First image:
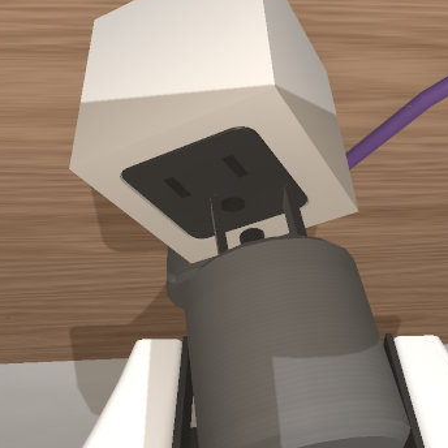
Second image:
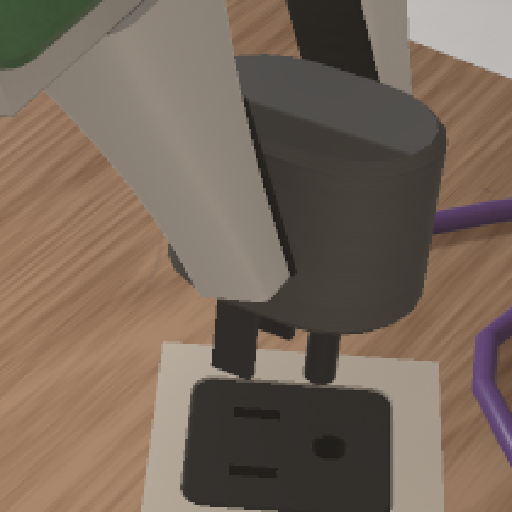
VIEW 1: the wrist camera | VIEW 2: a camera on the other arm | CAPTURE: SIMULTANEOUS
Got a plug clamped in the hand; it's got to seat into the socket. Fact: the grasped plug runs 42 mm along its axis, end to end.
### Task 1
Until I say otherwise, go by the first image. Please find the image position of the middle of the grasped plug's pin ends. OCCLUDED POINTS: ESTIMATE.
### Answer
x=251, y=215
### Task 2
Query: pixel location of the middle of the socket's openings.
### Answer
x=219, y=190
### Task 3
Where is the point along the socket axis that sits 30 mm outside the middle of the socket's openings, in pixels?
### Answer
x=225, y=342
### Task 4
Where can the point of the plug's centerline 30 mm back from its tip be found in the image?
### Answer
x=287, y=386
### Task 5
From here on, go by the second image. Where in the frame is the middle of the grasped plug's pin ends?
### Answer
x=283, y=364
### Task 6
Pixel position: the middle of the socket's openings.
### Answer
x=289, y=444
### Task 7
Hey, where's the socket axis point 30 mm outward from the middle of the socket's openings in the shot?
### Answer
x=304, y=283
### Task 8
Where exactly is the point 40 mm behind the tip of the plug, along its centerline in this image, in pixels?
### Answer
x=311, y=117
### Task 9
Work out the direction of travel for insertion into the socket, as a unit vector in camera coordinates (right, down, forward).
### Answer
[-0.07, 0.71, 0.70]
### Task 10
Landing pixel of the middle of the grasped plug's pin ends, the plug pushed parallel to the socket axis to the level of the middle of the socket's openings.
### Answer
x=280, y=411
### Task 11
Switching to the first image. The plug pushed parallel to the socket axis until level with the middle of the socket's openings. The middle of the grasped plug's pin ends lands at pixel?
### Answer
x=247, y=174
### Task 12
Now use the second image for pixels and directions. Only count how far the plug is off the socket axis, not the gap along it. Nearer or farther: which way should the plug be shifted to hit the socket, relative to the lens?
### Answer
Nearer
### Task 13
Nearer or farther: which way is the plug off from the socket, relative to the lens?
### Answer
Farther
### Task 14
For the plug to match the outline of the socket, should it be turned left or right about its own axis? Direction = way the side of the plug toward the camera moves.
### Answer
Right
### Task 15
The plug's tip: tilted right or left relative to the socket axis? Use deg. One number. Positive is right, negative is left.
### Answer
-1
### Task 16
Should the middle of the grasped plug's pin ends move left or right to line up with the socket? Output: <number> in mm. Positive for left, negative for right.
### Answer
-1.9
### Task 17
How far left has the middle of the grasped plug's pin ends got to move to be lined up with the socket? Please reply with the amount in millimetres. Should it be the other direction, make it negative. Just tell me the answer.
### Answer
-1.9
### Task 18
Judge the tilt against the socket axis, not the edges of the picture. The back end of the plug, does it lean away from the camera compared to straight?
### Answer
Yes
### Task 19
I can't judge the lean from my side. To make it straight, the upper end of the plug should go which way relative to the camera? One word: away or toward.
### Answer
toward
